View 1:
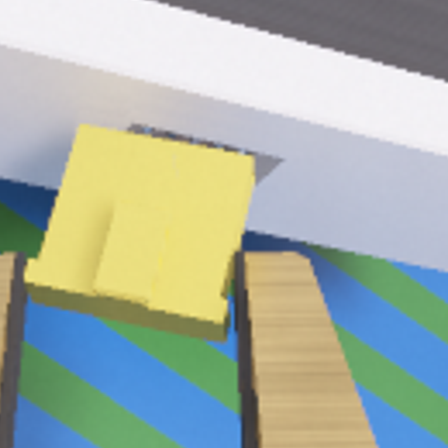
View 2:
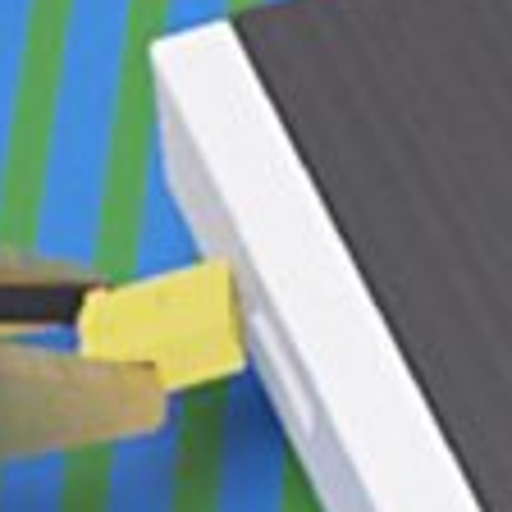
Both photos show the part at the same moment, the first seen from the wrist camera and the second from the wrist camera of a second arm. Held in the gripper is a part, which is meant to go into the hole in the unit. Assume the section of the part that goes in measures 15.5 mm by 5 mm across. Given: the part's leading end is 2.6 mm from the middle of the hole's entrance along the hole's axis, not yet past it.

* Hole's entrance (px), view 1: (196, 155)
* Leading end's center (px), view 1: (168, 150)
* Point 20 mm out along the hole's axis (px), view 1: (211, 361)
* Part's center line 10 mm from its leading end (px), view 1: (140, 255)
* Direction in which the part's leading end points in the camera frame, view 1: [0.23, -0.84, 0.49]
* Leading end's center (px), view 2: (236, 310)
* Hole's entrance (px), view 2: (280, 361)
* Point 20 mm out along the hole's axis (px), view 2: (91, 426)
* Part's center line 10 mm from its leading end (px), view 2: (141, 339)
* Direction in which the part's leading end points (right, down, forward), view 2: [0.96, -0.27, -0.10]
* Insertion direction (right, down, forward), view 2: [0.91, -0.35, 0.20]
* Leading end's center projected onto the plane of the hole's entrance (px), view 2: (260, 302)
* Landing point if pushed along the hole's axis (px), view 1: (166, 125)
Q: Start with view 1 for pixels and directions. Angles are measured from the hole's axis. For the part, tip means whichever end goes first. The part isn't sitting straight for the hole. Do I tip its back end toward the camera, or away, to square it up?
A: Toward
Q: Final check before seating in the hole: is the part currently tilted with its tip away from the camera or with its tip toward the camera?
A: It is tilted with its tip 6° toward the camera.
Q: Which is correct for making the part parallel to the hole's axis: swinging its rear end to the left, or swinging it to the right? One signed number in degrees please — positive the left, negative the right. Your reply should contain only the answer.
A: -17
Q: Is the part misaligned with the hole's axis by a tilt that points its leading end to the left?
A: No
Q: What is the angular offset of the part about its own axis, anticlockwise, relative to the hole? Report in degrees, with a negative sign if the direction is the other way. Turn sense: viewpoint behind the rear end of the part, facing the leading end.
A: 32
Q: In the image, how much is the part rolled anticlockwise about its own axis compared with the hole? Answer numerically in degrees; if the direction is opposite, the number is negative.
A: 32
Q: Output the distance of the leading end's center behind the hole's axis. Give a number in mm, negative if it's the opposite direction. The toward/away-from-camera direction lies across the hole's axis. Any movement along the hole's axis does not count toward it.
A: -6
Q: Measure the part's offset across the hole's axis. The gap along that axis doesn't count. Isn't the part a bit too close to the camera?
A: Yes
